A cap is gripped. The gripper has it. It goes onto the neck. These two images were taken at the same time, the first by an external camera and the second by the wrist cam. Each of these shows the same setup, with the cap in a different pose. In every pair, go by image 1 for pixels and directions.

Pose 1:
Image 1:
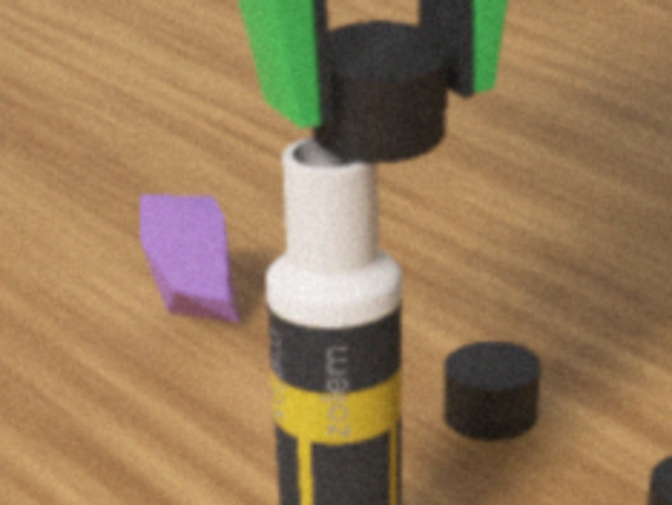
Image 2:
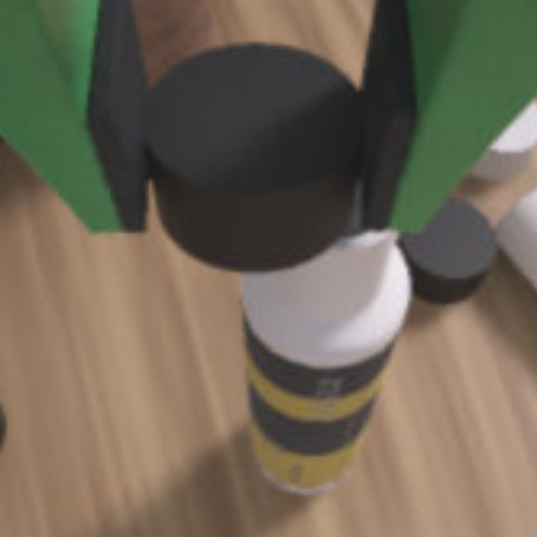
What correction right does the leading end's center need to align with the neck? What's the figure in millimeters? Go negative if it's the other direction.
-7

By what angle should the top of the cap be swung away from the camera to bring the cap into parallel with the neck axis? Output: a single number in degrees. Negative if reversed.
+5

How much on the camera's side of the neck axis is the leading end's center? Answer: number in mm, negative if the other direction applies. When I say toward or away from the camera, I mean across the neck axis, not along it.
-4
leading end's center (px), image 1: (378, 132)
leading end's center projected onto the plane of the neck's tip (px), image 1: (378, 139)
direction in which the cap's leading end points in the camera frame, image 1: [0.02, 0.71, 0.71]
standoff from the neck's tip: 1 mm

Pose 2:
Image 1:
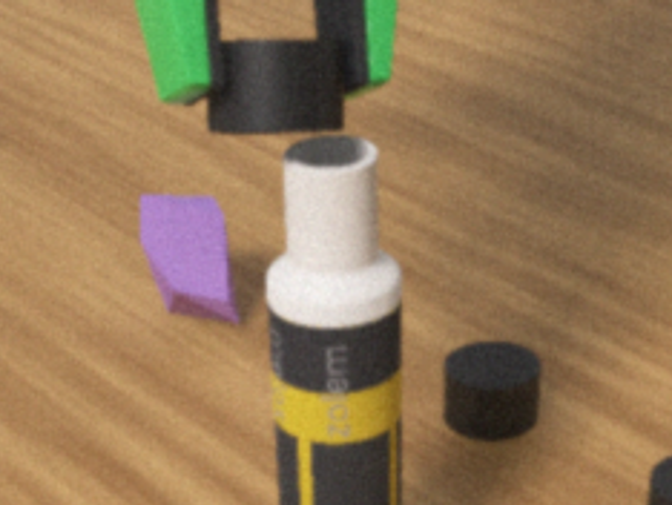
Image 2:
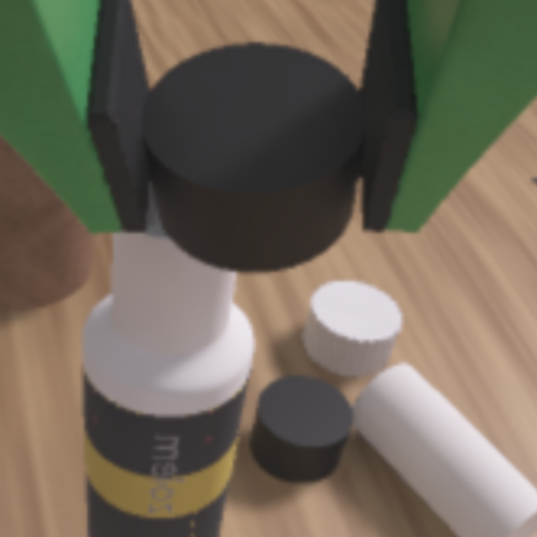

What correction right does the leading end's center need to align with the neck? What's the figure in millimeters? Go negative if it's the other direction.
+8

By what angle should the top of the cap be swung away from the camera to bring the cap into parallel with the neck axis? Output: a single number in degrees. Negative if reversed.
-20

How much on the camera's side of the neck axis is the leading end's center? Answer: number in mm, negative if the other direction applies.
0
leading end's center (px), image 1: (275, 131)
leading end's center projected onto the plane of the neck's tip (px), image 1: (277, 154)
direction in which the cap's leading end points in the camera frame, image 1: [0.02, 0.94, 0.35]
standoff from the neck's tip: 3 mm

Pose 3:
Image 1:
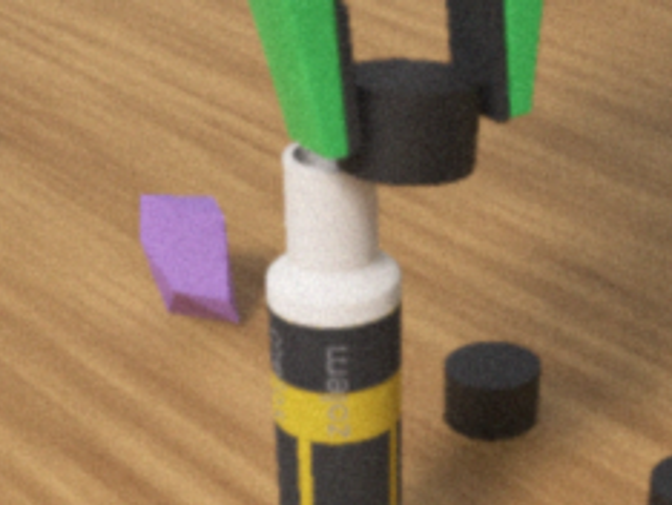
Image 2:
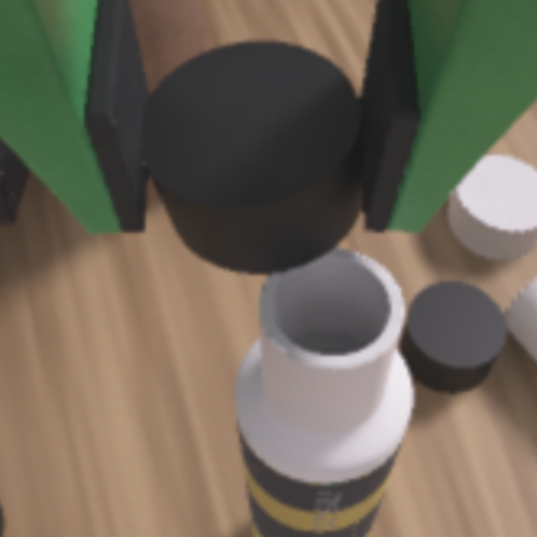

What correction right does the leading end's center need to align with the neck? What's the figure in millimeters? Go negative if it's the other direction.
-11

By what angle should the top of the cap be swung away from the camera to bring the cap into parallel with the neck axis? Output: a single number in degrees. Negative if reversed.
-7

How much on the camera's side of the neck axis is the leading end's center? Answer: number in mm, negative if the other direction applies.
+9
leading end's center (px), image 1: (405, 166)
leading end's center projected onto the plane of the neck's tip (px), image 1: (405, 176)
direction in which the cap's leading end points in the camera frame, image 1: [-0.03, 0.83, 0.55]
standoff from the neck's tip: 1 mm

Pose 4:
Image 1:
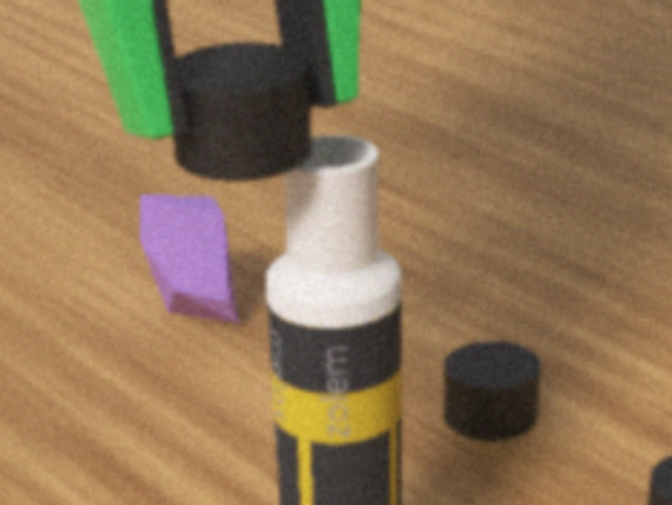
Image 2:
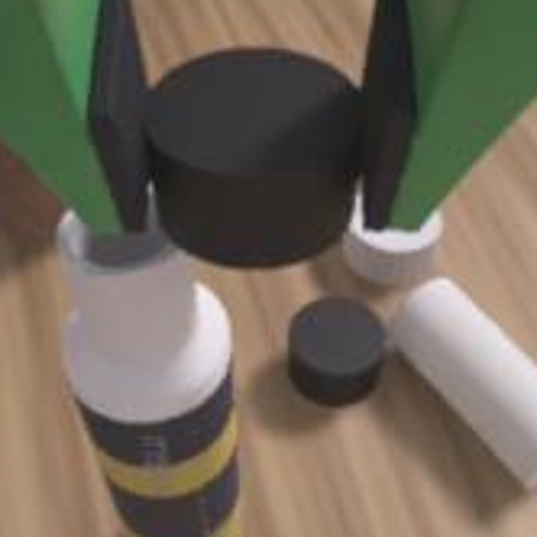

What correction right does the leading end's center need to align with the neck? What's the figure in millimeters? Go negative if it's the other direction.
+12

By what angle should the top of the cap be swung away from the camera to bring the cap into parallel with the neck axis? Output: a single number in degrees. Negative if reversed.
0

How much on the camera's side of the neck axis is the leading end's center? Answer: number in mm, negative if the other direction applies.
+5
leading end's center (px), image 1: (243, 154)
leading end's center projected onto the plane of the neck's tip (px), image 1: (244, 171)
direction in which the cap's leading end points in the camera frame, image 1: [0.05, 0.77, 0.64]
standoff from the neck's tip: 3 mm

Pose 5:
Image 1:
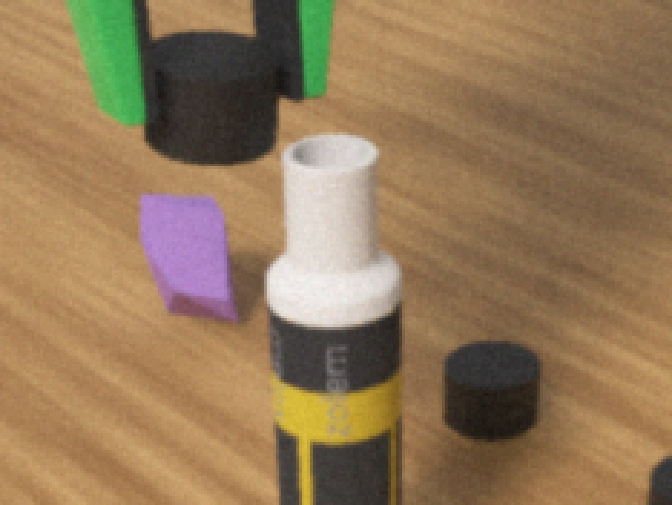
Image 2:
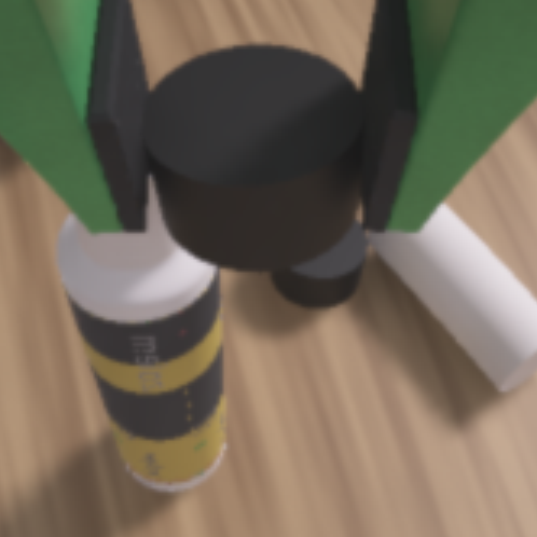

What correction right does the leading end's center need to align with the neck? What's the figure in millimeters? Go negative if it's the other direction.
+17

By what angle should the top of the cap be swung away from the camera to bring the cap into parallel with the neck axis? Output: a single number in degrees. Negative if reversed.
+1

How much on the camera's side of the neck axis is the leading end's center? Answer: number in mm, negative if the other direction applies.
-4
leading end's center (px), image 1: (210, 139)
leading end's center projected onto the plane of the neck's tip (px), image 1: (210, 147)
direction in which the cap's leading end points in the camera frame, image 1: [-0.05, 0.76, 0.65]
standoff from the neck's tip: 1 mm

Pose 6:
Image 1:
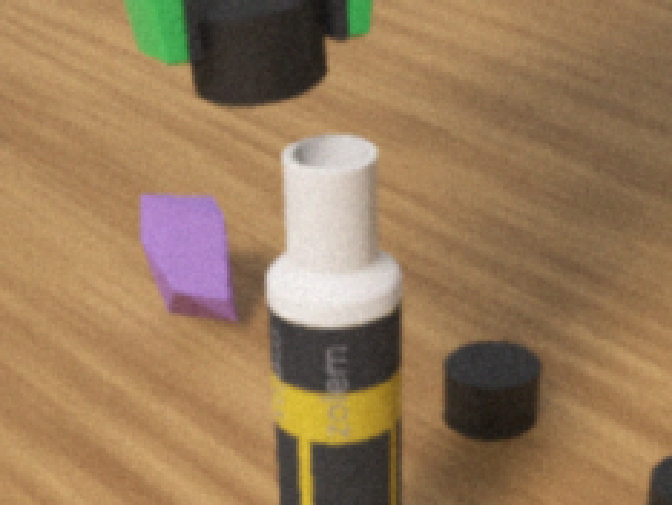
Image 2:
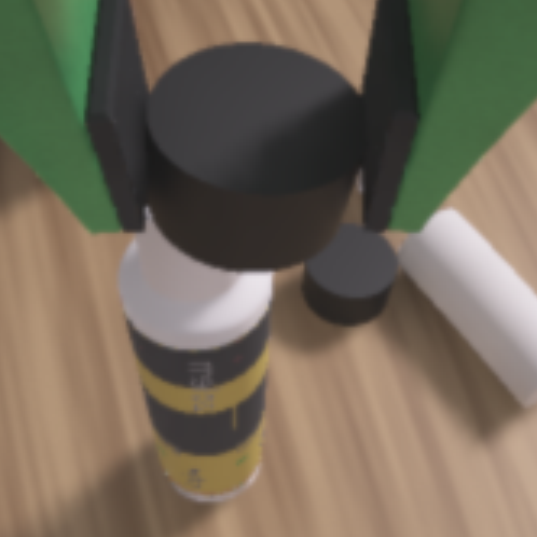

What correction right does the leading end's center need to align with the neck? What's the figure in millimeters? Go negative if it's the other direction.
+10

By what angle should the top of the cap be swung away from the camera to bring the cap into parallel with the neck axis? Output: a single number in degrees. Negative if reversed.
+1

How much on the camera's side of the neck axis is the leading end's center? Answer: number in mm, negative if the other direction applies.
-7
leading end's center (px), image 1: (261, 79)
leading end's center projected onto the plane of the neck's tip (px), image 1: (264, 138)
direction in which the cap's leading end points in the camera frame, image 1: [0.13, 0.74, 0.66]
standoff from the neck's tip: 9 mm
